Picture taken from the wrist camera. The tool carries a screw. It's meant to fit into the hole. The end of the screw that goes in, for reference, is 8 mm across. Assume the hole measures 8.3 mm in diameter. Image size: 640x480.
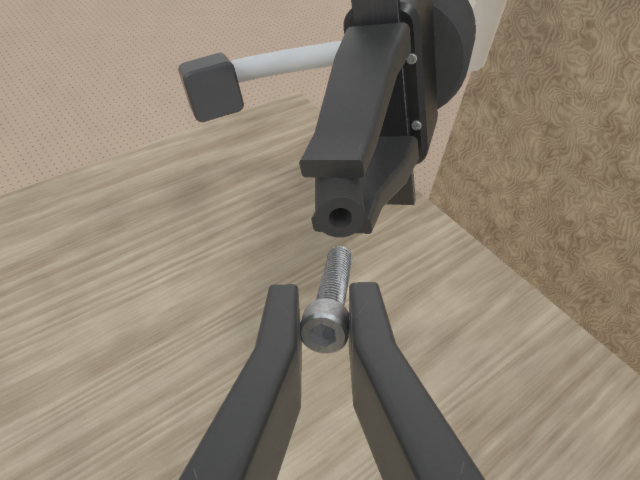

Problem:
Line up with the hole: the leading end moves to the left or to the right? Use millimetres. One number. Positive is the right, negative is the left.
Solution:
1.0
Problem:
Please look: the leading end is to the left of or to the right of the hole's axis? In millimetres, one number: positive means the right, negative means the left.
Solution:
-1.0
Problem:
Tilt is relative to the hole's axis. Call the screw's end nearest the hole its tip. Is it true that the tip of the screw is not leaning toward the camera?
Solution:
Yes
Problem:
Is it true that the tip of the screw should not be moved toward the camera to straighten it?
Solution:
No
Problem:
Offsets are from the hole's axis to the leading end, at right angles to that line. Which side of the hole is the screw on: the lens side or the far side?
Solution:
the lens side
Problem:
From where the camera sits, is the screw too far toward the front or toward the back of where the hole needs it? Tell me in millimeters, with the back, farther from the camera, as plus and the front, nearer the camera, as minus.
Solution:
-2.8 mm
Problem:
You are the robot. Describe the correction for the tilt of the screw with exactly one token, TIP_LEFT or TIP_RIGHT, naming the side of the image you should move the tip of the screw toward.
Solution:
TIP_LEFT
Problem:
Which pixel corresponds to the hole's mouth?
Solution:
(340, 217)
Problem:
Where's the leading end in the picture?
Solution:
(340, 256)
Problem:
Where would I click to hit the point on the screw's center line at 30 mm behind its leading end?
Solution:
(328, 312)
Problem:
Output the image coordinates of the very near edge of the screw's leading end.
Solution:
(339, 245)
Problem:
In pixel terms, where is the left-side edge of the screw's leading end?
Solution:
(327, 256)
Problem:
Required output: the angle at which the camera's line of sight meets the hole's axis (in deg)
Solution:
34 degrees
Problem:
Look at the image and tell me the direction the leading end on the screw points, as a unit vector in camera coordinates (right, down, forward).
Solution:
[0.14, -0.45, 0.88]
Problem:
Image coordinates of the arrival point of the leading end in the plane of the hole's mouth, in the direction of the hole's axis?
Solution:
(337, 211)
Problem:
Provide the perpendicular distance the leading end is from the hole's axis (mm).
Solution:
3.0 mm
